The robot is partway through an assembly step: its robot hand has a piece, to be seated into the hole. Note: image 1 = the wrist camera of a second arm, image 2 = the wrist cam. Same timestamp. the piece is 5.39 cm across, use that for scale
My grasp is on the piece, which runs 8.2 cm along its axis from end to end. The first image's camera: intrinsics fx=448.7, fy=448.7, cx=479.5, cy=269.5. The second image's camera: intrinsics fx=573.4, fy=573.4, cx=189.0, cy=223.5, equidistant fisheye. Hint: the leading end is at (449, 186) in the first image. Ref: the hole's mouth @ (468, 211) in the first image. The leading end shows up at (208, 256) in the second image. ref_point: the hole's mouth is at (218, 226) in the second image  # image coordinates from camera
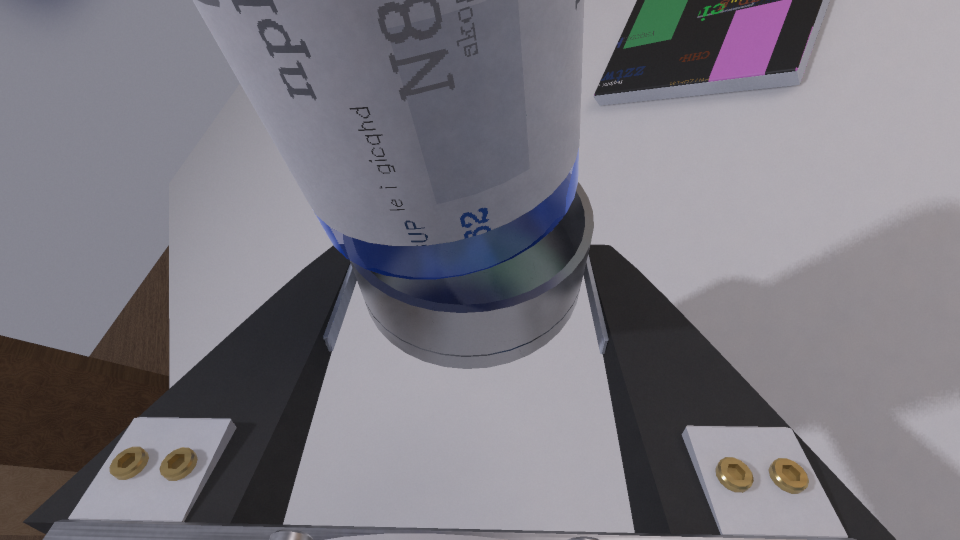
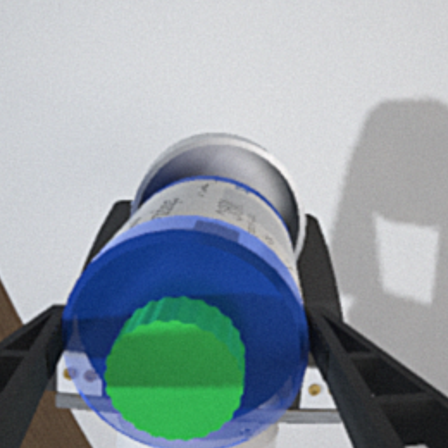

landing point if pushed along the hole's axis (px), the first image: (453, 231)
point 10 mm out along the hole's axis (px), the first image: (466, 178)
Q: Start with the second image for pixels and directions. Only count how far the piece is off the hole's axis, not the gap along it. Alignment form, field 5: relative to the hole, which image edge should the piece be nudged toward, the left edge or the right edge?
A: Right edge
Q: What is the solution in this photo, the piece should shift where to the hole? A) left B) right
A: B
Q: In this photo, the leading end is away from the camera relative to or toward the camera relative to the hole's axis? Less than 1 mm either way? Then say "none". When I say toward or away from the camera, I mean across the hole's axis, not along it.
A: away
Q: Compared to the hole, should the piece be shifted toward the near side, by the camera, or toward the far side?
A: Toward the near side, 6 mm.
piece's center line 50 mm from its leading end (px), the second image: (191, 317)
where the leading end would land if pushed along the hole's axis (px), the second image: (207, 245)
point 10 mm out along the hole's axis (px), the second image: (220, 234)
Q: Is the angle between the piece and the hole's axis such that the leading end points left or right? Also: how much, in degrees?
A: right, 7°
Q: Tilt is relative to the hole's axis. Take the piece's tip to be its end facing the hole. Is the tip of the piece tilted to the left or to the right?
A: The tip is tilted to the right.
